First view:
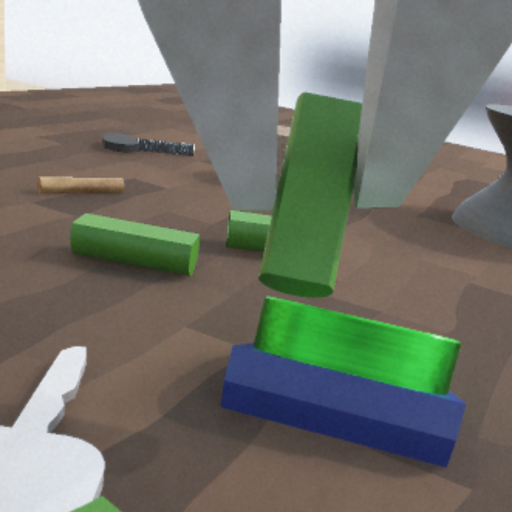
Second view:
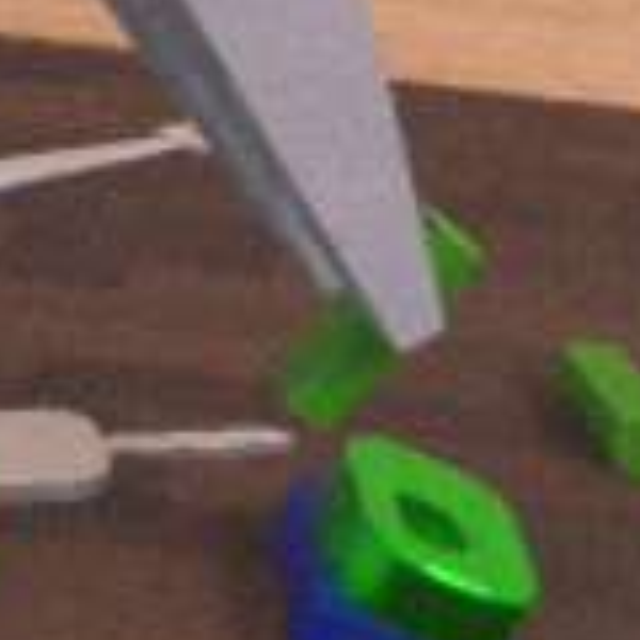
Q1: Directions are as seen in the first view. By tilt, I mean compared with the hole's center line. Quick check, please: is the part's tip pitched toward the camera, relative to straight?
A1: Yes
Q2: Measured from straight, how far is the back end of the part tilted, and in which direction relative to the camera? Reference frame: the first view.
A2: 15°, away from the camera
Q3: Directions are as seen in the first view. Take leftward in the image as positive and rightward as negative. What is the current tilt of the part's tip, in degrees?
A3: -3°
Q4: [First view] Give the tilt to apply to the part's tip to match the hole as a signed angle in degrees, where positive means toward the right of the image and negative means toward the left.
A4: -3°
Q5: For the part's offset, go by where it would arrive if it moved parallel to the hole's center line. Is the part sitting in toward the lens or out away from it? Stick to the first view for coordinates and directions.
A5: in
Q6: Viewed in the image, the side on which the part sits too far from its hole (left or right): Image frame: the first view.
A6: Left
